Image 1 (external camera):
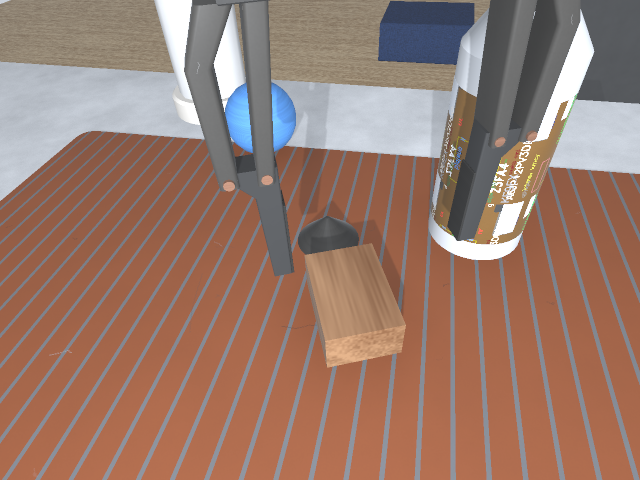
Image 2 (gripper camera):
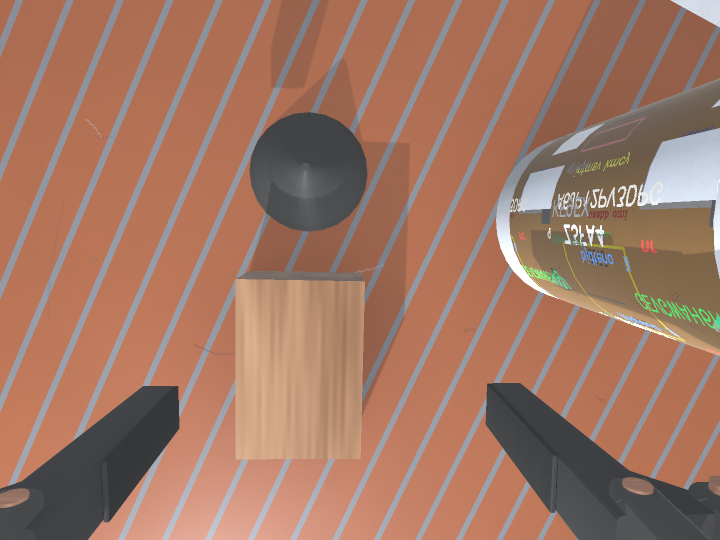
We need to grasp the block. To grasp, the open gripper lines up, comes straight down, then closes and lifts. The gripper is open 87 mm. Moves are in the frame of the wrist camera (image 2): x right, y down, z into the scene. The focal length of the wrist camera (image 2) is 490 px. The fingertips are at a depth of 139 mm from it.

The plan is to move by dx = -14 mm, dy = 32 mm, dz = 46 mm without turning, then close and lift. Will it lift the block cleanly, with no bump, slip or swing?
No.

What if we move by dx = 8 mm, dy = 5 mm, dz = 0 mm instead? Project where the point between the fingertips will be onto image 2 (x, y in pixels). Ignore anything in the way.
(363, 422)

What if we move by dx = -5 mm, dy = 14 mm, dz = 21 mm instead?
(321, 429)

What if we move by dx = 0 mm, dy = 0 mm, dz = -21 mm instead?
(330, 430)

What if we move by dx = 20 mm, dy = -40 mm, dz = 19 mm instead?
(398, 264)

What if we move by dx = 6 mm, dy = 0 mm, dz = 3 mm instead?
(355, 402)

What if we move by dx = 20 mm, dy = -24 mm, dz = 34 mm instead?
(395, 310)

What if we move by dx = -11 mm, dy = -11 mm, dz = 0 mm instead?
(295, 367)

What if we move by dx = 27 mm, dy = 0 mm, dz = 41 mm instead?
(412, 374)
